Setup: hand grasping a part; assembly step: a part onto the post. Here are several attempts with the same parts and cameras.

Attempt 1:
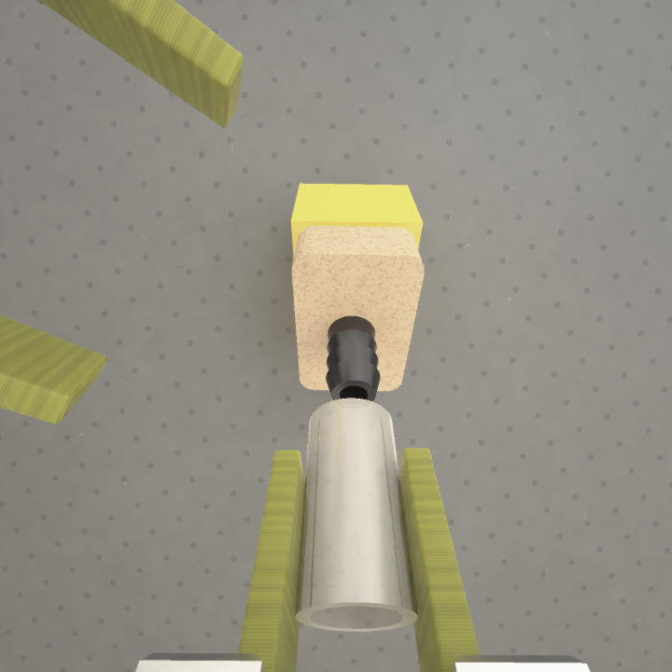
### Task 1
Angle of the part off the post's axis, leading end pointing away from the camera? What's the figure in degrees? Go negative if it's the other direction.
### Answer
0
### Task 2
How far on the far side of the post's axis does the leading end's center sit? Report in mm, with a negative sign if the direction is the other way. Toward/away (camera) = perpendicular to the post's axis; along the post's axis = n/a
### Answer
-1.3
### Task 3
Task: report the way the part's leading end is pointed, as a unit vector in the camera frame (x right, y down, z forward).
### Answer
[0.01, -0.66, 0.75]

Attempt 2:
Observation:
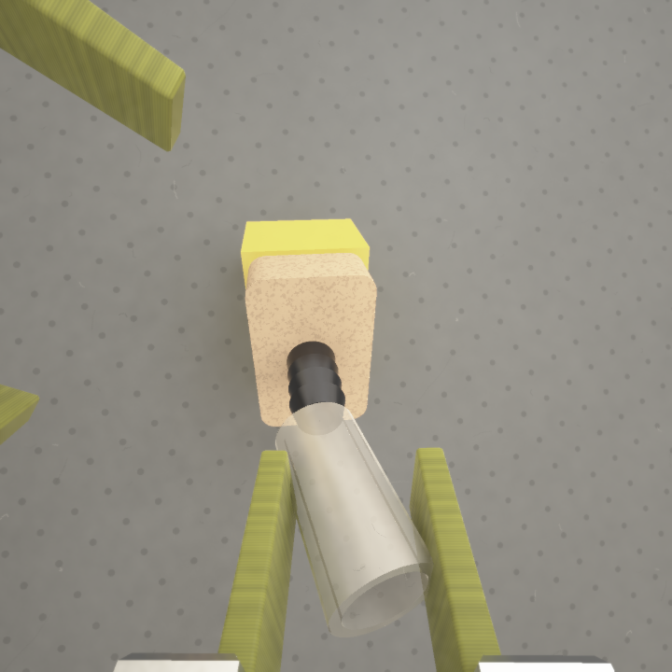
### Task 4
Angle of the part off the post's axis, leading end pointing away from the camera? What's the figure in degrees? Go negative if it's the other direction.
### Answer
0
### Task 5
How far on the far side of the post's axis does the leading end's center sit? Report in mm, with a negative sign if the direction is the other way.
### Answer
+0.4
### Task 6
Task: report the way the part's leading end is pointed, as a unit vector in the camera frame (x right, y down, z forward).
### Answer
[-0.34, -0.50, 0.80]

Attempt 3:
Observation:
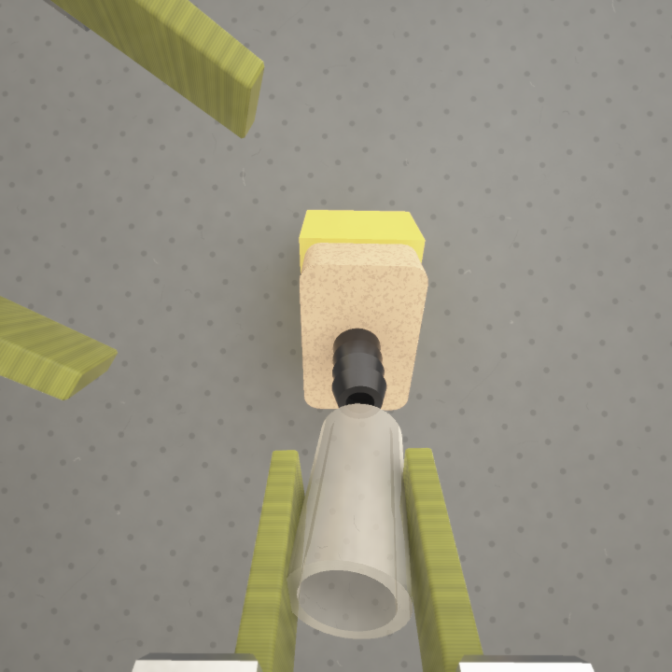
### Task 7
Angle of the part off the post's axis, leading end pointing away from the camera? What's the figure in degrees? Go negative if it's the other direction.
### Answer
+9
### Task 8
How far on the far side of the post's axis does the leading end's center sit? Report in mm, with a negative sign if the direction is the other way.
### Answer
+3.6
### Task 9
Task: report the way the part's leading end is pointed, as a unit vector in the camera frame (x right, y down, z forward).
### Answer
[0.13, -0.43, 0.90]

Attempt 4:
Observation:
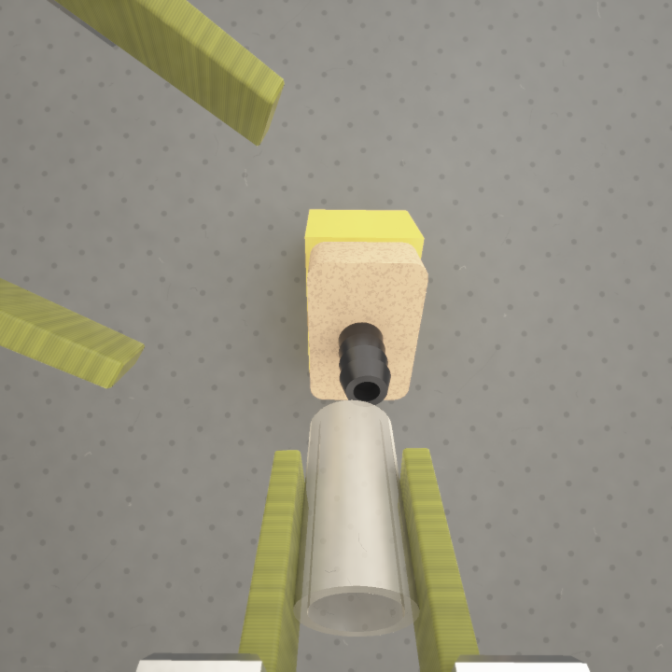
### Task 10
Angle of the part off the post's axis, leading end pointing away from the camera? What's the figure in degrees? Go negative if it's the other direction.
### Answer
+1
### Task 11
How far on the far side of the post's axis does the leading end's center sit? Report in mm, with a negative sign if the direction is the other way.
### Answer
-1.8
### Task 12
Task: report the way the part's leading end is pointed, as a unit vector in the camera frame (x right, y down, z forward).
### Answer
[0.02, -0.56, 0.83]

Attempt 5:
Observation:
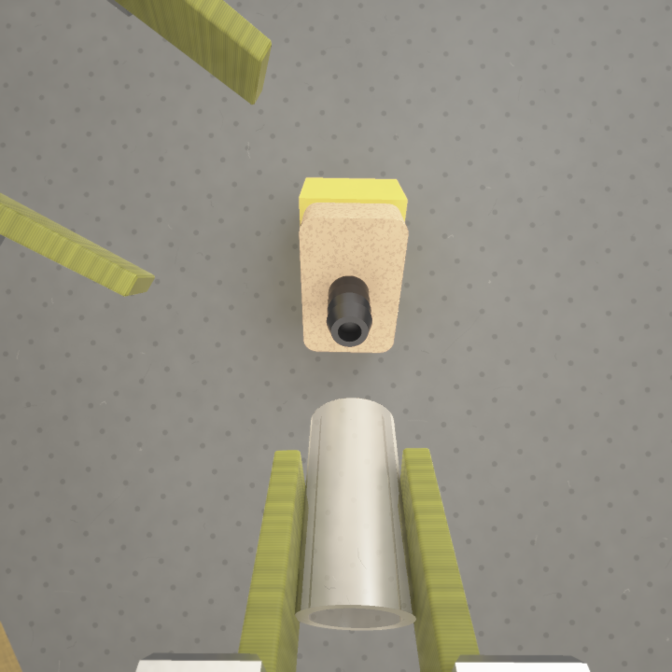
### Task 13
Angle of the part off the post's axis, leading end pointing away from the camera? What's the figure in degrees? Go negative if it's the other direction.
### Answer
-7
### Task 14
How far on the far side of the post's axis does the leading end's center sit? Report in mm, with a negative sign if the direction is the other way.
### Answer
+3.0
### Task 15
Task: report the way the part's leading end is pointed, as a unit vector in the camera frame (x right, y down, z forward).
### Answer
[0.03, -0.68, 0.73]

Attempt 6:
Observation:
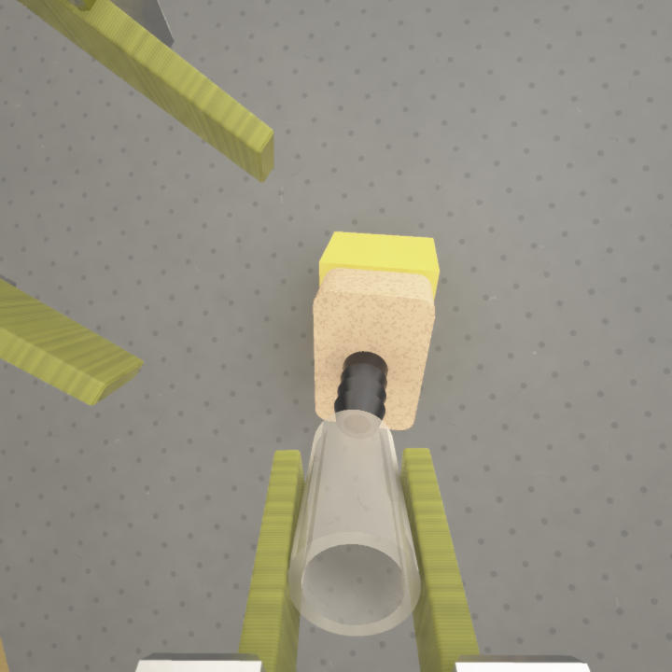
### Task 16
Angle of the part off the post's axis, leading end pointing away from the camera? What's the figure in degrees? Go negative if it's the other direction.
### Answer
+19
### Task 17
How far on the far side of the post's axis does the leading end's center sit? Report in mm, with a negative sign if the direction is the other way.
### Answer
-4.0
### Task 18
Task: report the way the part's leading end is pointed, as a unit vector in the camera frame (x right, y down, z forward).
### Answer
[0.05, -0.27, 0.96]

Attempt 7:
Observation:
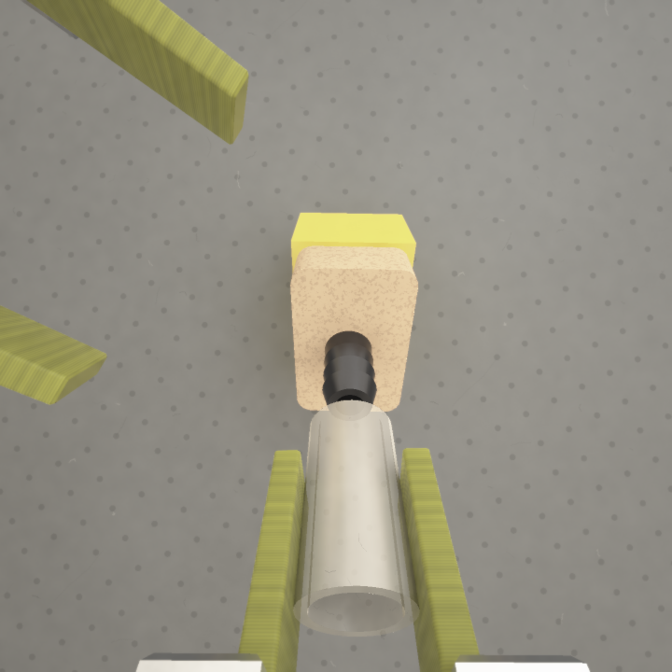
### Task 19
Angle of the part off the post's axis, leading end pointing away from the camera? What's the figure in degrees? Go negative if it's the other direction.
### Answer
0
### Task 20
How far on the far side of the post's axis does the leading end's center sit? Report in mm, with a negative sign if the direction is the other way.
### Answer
0.0
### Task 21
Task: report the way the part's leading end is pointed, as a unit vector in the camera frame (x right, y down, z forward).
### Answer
[0.02, -0.56, 0.83]

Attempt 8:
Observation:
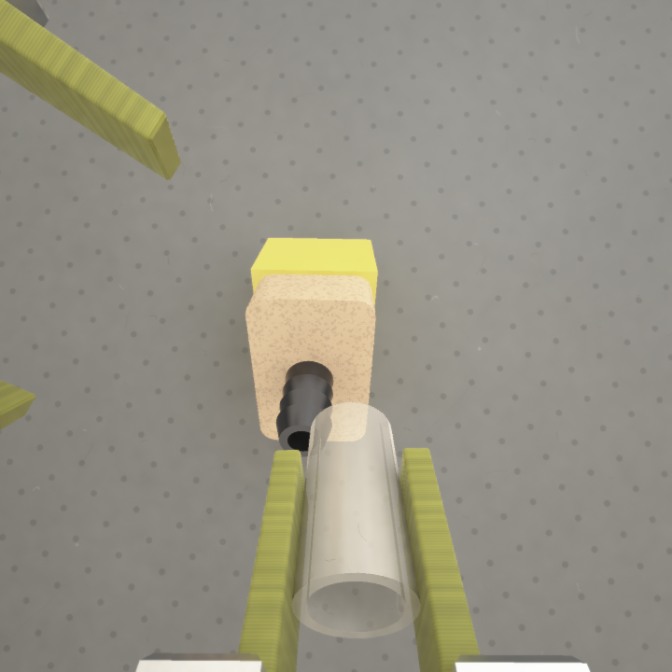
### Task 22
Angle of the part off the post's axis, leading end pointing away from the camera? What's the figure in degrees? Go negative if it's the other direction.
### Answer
+3
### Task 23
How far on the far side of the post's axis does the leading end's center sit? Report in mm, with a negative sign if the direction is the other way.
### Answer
-5.0
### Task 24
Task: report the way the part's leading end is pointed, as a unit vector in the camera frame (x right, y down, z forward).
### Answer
[0.02, -0.49, 0.87]
